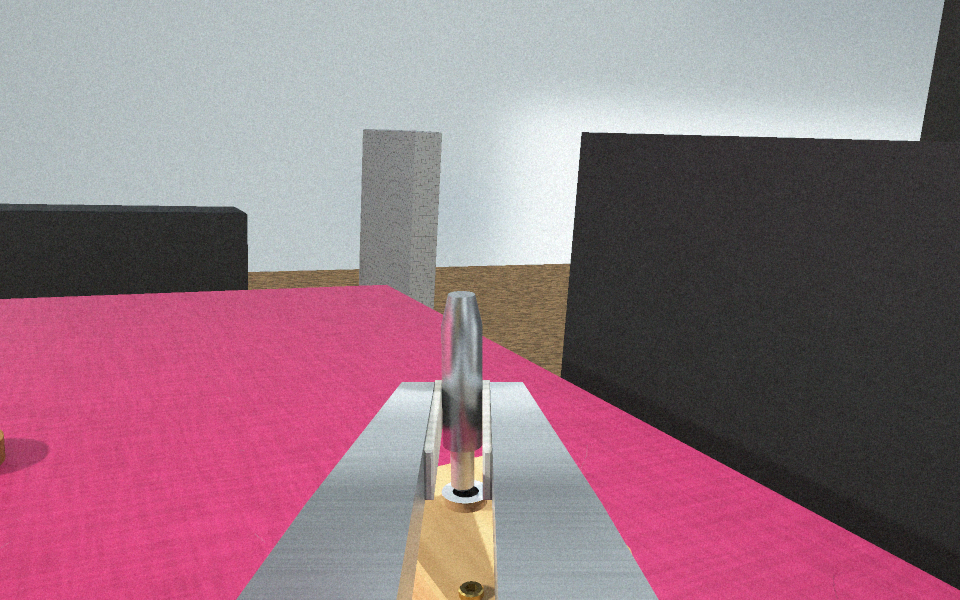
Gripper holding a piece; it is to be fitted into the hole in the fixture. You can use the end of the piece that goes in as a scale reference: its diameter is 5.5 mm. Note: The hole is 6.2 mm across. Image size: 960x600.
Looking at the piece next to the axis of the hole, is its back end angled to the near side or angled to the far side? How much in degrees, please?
near side, 1°

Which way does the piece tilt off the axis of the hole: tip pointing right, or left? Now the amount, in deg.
0°

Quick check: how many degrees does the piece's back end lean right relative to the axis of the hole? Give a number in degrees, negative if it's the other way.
0

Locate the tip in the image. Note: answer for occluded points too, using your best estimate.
x=462, y=487

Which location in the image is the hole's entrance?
x=465, y=491

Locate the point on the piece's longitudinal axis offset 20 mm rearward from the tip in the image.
x=462, y=407

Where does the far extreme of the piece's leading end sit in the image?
x=462, y=483

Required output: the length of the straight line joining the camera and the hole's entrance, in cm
18.0 cm

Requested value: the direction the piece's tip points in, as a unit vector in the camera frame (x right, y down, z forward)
[0.00, 0.97, 0.25]

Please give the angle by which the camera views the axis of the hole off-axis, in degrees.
62°

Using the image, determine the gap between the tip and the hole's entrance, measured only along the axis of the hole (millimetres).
1 mm

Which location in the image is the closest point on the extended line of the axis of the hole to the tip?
x=465, y=485

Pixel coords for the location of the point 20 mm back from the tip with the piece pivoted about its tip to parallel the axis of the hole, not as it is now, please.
x=461, y=406

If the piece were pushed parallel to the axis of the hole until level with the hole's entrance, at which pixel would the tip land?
x=462, y=493
